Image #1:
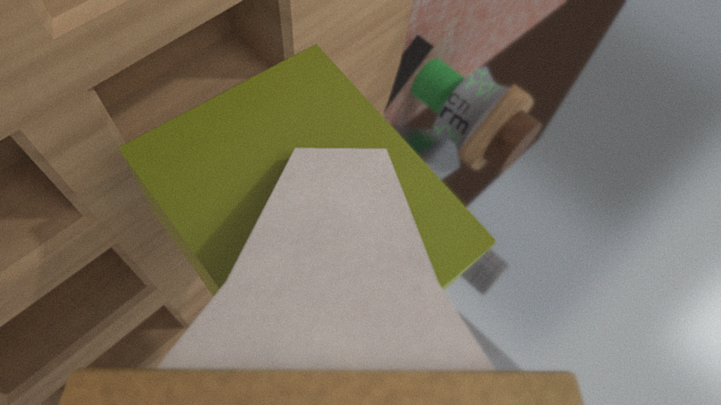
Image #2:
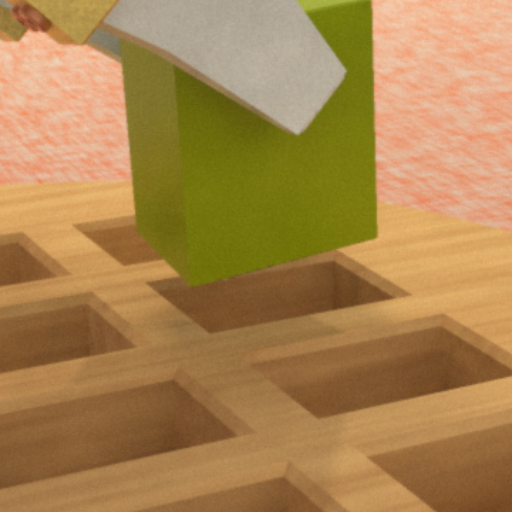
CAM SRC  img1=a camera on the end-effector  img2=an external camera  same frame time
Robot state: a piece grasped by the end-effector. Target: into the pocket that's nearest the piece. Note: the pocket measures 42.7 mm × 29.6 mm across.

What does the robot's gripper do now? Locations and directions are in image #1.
Tilt the piece's tail end 7 degrees up in the image and 4 degrees toward the camera, pivoting on its leading end. Shift the piece 4.4 mm up in the image and 1.8 mm away from the camera. Then push it straight in.

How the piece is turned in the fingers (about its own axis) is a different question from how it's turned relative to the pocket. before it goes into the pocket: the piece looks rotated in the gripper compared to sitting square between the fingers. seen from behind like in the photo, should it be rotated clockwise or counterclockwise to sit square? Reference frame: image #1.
clockwise

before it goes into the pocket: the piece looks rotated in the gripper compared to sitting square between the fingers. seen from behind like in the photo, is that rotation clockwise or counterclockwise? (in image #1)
counterclockwise
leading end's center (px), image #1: [230, 132]
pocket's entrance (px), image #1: [212, 86]
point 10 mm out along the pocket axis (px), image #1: [242, 113]
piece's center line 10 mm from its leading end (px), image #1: [258, 167]
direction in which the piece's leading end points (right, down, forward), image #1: [-0.63, -0.74, 0.24]
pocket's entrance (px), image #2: [277, 288]
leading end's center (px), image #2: [256, 236]
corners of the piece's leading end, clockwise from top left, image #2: [139, 233], [313, 190], [374, 239], [192, 287]
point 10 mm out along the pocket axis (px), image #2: [277, 243]
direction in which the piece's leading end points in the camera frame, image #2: [0.04, 0.90, 0.43]
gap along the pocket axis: 12.3 mm
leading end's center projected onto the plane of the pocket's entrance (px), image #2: [256, 292]
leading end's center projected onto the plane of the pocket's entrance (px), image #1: [194, 97]

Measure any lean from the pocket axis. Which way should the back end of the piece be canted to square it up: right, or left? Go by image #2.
It should be canted right.
